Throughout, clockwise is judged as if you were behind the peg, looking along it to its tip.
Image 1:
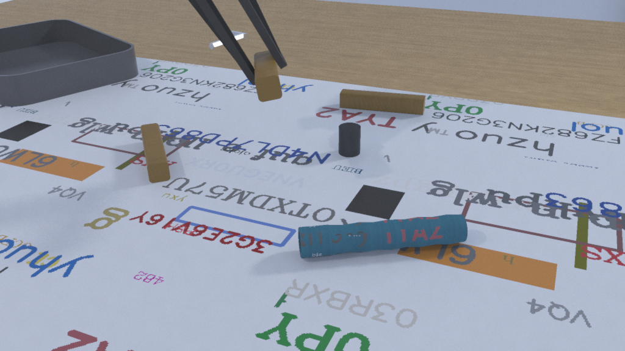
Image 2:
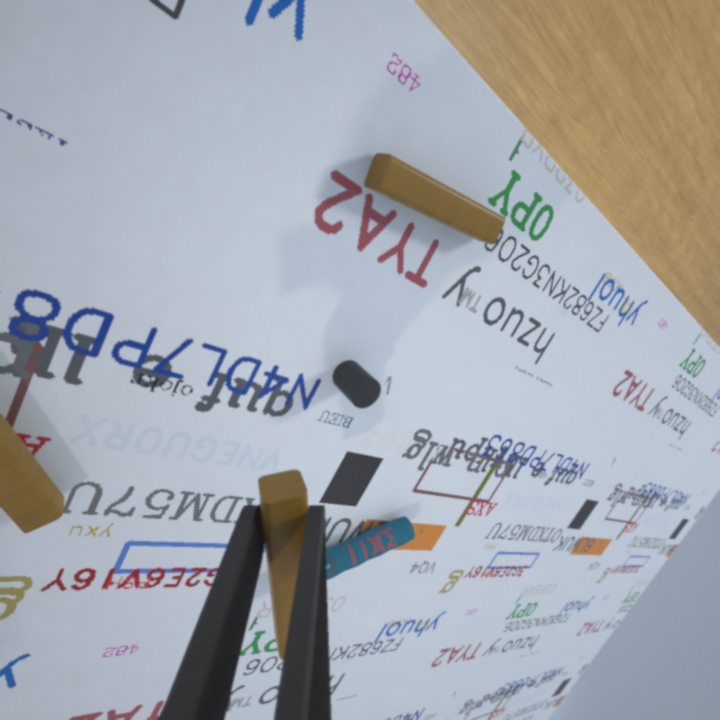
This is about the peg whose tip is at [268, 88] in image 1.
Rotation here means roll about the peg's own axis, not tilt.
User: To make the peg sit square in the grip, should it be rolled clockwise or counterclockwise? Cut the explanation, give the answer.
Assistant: clockwise
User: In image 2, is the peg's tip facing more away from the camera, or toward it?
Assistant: away
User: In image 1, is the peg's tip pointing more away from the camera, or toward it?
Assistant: toward
